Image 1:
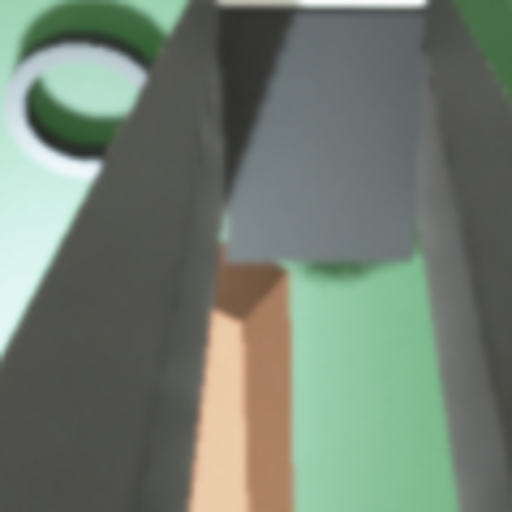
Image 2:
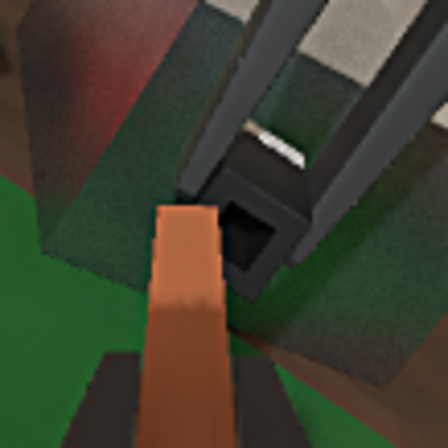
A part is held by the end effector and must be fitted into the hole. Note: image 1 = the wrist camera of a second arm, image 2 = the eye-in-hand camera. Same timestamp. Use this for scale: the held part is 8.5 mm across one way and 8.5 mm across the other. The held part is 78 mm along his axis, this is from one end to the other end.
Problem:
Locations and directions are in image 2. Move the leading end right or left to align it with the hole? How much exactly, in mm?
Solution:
right, 8 mm

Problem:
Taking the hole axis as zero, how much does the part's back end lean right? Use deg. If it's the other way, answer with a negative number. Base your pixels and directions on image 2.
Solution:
3

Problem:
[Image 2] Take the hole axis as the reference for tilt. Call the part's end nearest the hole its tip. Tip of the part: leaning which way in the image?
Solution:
Left

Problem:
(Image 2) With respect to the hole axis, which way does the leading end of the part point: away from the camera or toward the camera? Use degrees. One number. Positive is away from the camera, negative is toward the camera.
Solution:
4

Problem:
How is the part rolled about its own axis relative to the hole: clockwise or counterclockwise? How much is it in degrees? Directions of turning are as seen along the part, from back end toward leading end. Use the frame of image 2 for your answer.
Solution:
counterclockwise, 32 degrees

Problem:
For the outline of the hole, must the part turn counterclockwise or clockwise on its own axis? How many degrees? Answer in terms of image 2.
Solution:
clockwise, 32 degrees

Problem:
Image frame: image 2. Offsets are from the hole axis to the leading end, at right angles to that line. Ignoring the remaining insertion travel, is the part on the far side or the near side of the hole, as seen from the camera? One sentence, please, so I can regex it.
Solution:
It is on the near side.

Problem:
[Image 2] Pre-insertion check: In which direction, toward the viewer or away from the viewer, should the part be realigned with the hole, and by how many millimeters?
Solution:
Away from the viewer, 4 mm

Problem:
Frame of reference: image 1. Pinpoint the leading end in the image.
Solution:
[231, 279]

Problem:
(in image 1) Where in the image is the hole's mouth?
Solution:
[319, 199]

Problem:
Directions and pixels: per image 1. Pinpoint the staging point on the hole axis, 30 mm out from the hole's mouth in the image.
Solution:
[318, 433]

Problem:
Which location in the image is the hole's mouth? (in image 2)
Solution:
[238, 237]

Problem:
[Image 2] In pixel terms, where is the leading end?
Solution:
[186, 234]

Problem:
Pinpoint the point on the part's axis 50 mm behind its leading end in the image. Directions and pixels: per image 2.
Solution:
[185, 399]

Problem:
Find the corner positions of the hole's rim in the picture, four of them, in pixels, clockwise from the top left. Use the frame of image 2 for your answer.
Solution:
[230, 200], [277, 230], [245, 273], [199, 243]

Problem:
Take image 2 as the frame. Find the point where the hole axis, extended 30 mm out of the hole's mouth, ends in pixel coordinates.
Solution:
[235, 330]

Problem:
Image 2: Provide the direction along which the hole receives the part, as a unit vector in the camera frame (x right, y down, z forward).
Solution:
[0.05, -0.27, 0.96]

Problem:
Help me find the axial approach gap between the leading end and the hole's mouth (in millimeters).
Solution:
10 mm

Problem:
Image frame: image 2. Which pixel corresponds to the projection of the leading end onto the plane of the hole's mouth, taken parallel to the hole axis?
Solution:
[190, 208]

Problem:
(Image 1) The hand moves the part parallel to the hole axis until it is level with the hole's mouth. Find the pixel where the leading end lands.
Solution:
[228, 197]
